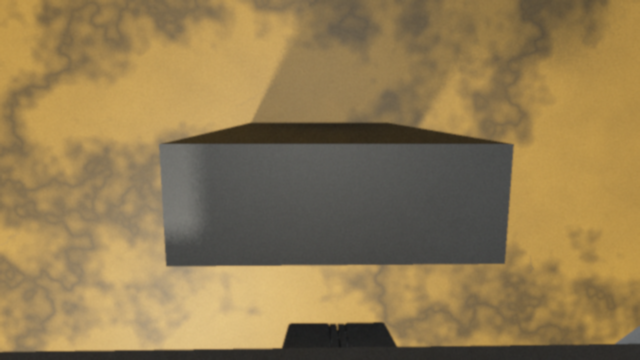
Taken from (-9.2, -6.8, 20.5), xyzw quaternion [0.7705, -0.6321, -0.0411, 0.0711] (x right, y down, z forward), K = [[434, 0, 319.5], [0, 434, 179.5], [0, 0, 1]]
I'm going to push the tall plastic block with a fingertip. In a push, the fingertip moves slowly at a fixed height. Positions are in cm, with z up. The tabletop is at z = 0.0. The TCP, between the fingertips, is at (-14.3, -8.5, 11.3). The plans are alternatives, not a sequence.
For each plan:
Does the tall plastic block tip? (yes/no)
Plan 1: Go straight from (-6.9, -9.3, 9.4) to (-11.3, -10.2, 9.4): yes
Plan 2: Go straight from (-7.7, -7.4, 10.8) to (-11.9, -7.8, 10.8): yes
